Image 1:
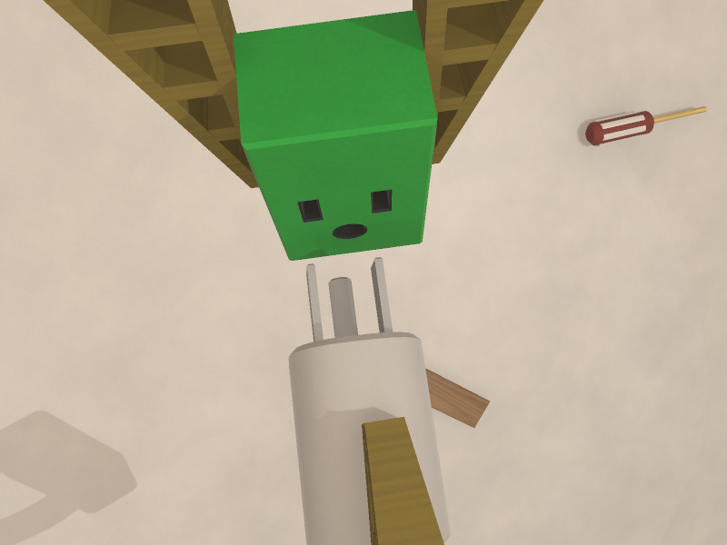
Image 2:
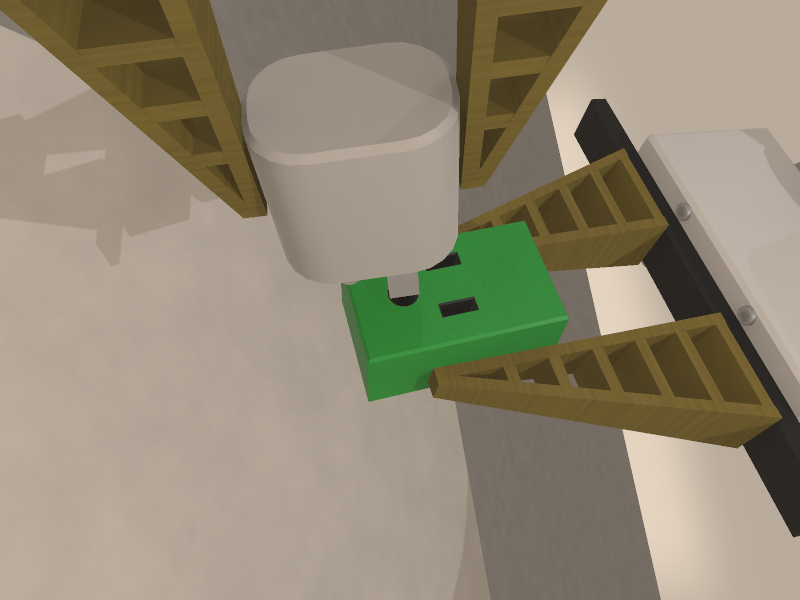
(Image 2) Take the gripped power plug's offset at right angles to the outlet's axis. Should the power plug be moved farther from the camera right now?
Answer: Yes
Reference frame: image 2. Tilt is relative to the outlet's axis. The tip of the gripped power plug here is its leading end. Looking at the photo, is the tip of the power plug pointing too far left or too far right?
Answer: It's pointing too far right.
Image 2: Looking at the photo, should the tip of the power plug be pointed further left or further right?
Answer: It should be pointed further left.
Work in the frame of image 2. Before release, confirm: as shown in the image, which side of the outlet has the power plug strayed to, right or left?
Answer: Left
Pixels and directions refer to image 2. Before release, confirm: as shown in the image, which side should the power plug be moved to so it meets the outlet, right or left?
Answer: Right
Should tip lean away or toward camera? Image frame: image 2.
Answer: toward
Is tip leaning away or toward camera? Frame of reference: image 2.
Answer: away
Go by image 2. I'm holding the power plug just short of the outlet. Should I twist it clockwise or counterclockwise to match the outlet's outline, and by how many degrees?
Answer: Counterclockwise, 8 degrees.
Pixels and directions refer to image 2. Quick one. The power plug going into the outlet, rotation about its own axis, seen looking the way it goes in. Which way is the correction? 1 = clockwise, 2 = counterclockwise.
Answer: 2
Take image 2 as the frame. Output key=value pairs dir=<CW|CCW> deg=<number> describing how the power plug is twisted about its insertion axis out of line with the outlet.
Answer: dir=CW deg=8
